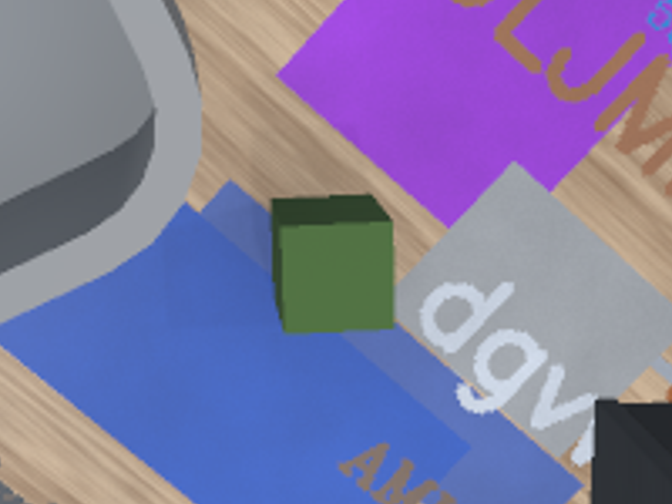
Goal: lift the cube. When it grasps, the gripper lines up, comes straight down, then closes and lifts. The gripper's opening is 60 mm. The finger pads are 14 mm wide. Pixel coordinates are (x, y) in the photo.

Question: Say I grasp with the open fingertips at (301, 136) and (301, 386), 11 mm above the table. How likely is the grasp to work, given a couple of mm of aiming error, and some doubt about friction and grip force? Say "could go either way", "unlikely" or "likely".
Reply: likely
